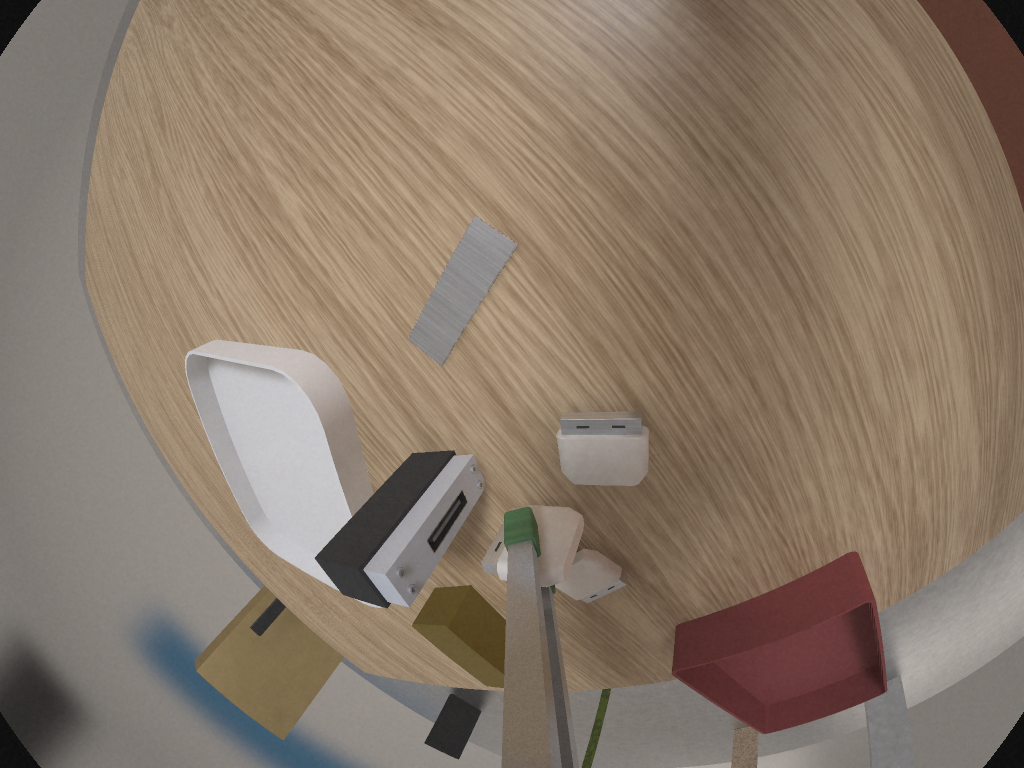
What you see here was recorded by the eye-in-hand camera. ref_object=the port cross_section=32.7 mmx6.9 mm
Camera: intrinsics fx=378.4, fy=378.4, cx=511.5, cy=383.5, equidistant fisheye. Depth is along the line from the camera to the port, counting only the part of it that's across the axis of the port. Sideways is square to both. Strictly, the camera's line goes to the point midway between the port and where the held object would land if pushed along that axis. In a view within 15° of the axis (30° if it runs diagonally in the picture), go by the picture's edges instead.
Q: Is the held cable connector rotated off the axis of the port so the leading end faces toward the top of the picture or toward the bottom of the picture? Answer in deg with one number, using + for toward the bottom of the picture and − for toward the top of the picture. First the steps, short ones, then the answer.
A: Leading end at (498, 538)
30 mm back along its center line: (570, 546)
If it were straight, that would be at (570, 539)
The difference has a component of 7.0 px toward the bottom of the picture
At about 2.61 px/mm, that's 7.0 / 2.61 = 2.7 mm
Its tail end leans asin(2.7 / 30) = 5° that way, so its leading end points toward the top of the picture
So: -5

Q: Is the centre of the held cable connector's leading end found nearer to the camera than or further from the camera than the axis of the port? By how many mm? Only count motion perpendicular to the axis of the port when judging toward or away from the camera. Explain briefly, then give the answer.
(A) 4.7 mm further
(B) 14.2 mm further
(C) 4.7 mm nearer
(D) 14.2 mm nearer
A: Leading end at (498, 538), port at (448, 520)
Gap along the axis ≈ 21.7 mm
Pushed straight in, it lands at (454, 536)
Its miss has a component of 6.3 px further from the camera
Scale that way ≈ 1.34 px/mm
Offset = 6.3 / 1.34 = 4.7 mm
So: A
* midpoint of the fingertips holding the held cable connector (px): (529, 540)
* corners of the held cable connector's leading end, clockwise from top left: (511, 507), (514, 517), (484, 572), (480, 562)
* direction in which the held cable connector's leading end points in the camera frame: [-0.91, 0.05, 0.41]
